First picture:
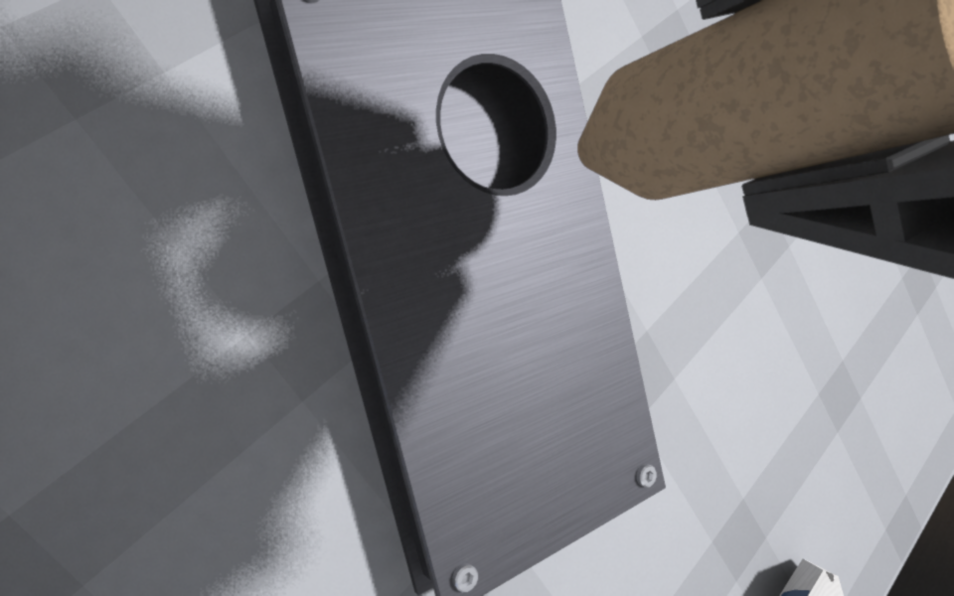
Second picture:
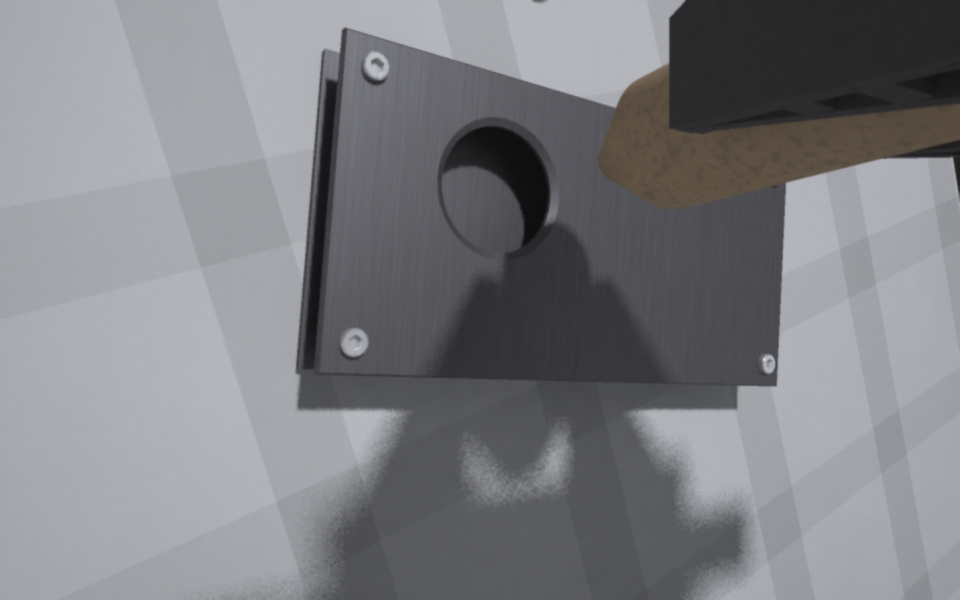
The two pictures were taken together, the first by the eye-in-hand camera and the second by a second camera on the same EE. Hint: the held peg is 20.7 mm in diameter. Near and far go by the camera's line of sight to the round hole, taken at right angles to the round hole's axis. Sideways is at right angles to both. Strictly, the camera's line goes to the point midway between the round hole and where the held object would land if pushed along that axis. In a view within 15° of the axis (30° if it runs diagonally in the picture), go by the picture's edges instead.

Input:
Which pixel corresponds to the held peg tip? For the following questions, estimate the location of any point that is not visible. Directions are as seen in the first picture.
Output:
(591,151)

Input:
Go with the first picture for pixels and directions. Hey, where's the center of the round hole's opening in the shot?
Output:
(499,125)

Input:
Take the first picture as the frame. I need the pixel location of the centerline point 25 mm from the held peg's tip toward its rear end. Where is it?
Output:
(719,107)

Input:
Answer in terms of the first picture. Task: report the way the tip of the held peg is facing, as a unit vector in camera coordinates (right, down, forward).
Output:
[-0.55, 0.06, 0.84]

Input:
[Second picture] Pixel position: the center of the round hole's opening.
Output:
(501,189)

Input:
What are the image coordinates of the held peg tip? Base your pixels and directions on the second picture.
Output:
(612,162)

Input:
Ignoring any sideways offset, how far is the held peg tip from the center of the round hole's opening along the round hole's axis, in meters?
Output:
0.0199 m

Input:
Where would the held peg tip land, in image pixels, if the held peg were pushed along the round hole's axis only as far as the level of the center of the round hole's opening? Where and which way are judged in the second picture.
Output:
(543,181)

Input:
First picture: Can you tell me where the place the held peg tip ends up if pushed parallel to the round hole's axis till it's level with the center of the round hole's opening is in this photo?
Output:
(523,171)

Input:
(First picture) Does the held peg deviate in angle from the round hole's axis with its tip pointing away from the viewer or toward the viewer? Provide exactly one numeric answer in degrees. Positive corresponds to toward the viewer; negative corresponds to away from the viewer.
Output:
4

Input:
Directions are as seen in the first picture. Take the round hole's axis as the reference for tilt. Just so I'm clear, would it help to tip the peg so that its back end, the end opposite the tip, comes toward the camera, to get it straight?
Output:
Yes

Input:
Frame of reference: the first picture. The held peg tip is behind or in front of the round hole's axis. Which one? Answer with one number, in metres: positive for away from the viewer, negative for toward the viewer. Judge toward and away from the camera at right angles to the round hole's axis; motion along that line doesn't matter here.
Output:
0.0019

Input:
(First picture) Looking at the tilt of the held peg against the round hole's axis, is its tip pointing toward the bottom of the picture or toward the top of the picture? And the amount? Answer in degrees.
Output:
1° down

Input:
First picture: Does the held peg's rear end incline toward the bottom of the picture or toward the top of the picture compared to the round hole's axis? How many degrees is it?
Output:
1° up

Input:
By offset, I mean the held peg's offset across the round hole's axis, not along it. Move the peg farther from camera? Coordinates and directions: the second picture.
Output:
No

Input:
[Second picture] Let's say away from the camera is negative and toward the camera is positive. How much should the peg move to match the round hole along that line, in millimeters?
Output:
+9.9 mm
